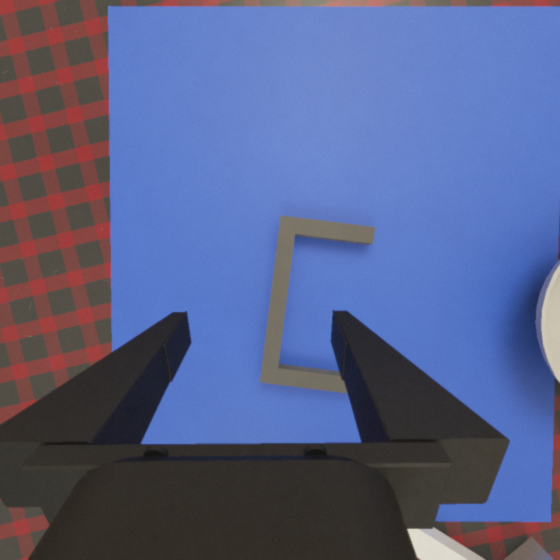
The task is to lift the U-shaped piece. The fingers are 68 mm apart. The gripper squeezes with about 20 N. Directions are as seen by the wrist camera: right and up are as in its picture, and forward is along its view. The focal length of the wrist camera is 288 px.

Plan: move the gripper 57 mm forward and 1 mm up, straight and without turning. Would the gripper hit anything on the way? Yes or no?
No

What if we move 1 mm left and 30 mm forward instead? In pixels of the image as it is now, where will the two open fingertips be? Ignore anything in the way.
[204, 318] and [321, 317]

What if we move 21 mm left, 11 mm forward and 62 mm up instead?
[154, 202] and [286, 201]

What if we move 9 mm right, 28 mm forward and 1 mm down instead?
[221, 321] and [338, 320]

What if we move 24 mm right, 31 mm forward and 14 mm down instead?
[247, 341] and [363, 340]

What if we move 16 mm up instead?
[189, 294] and [331, 292]

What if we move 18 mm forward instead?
[200, 321] and [325, 320]

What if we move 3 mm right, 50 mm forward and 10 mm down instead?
[218, 329] and [322, 328]

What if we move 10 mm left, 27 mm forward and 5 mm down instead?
[187, 328] and [306, 327]
